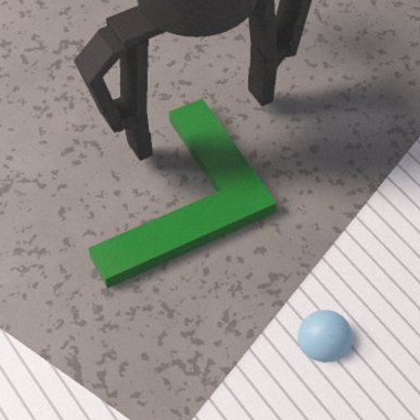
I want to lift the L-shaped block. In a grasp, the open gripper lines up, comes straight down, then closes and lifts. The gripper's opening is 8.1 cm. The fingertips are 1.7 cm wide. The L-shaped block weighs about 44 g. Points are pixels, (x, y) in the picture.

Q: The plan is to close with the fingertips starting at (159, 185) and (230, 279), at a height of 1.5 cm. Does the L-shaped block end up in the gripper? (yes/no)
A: no
